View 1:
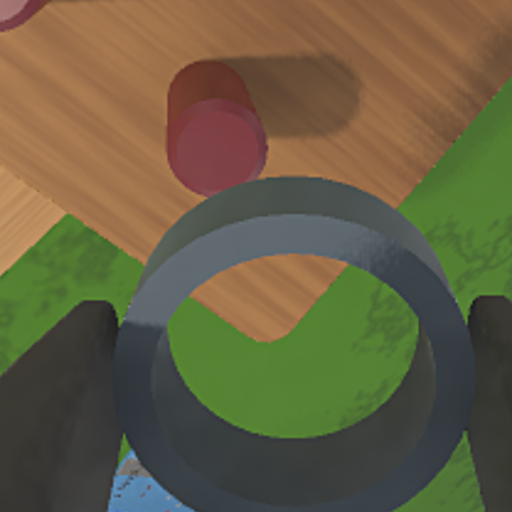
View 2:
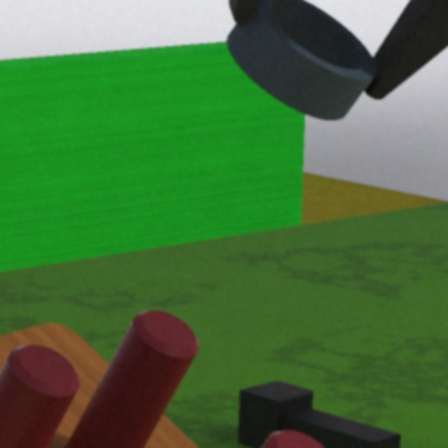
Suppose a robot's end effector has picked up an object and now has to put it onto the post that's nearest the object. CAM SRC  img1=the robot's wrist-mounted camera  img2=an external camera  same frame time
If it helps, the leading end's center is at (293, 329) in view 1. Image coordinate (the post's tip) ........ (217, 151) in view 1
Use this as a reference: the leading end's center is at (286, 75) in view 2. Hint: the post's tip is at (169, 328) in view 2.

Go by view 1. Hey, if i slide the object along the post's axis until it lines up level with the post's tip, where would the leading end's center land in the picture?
(241, 151)
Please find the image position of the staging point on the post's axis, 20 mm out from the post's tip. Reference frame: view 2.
(199, 272)
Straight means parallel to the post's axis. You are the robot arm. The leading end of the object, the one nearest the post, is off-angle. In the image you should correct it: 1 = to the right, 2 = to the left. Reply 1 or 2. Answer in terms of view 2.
1
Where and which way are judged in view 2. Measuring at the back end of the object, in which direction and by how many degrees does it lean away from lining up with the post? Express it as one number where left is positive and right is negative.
-7°
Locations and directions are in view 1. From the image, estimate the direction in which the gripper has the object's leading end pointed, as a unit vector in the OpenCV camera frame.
[0.00, -0.37, 0.93]
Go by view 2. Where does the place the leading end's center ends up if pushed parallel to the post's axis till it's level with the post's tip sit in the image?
(153, 322)
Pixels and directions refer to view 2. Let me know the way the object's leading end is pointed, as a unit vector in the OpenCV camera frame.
[-0.48, 0.73, 0.49]
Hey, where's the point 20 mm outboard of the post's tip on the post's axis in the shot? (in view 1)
(223, 179)
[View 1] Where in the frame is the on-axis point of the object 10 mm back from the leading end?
(293, 370)
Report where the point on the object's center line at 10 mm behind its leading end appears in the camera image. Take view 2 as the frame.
(308, 44)
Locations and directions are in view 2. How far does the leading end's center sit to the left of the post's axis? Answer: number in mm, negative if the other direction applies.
+4.5
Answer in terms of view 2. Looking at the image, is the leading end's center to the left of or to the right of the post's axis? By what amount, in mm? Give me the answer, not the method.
4.5 mm left
